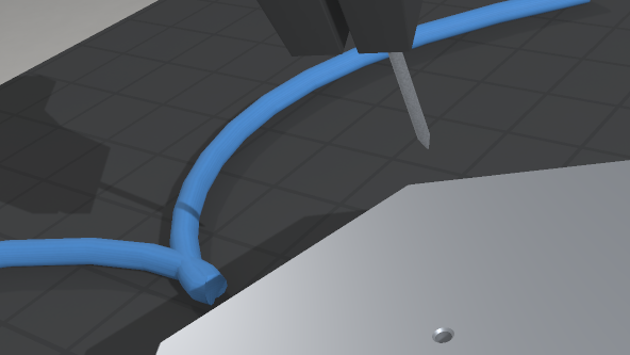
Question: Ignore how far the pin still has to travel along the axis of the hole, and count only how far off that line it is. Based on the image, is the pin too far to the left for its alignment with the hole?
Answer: No
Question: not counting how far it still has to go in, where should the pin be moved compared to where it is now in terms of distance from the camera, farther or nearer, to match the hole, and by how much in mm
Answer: nearer, 9.5 mm
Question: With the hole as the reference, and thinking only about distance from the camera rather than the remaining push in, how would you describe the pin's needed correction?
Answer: Closer to the camera
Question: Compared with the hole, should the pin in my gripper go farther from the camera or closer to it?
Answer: It should go closer to the camera.
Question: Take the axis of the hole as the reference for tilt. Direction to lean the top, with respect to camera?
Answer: Away from the camera.
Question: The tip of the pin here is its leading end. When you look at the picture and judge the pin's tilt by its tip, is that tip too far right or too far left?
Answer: The tip is too far right.
